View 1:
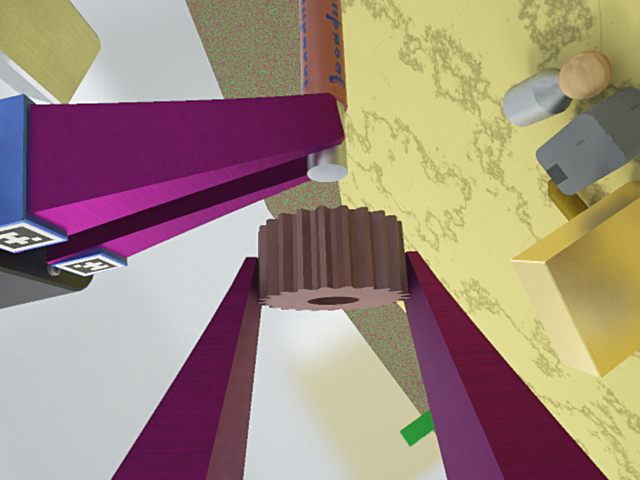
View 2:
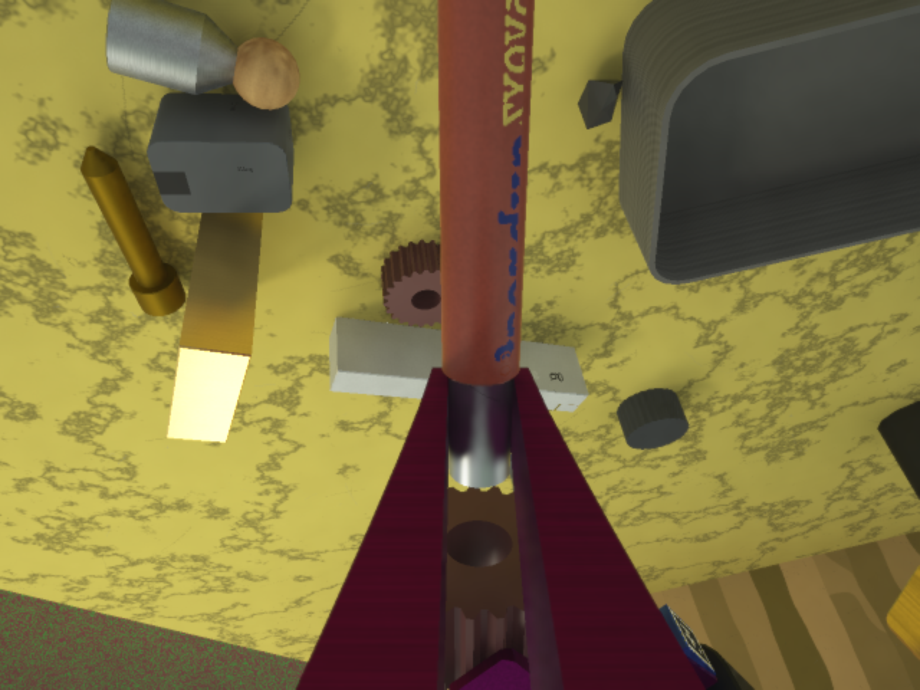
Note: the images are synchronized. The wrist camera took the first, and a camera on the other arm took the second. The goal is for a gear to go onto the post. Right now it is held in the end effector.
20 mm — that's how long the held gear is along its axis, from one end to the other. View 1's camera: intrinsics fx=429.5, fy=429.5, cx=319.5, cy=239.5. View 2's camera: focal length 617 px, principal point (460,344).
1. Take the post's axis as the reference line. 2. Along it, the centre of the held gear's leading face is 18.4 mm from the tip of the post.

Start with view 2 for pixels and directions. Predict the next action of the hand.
It's lined up and straight, so slide it straight on.
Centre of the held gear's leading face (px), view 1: (330,231)
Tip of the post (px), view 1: (327,173)
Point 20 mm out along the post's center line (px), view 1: (330,236)
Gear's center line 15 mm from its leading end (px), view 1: (332,282)
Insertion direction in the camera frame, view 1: [-0.03, -0.96, 0.29]
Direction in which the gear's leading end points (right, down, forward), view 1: [-0.03, -0.96, 0.29]
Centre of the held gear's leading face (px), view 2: (478,542)
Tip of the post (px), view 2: (479,469)
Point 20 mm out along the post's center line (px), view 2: (478,548)
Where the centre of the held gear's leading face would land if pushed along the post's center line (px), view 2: (479,469)
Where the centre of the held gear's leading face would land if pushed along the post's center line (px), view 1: (327,173)
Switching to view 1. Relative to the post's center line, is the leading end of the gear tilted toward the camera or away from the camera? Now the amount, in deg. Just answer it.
0°
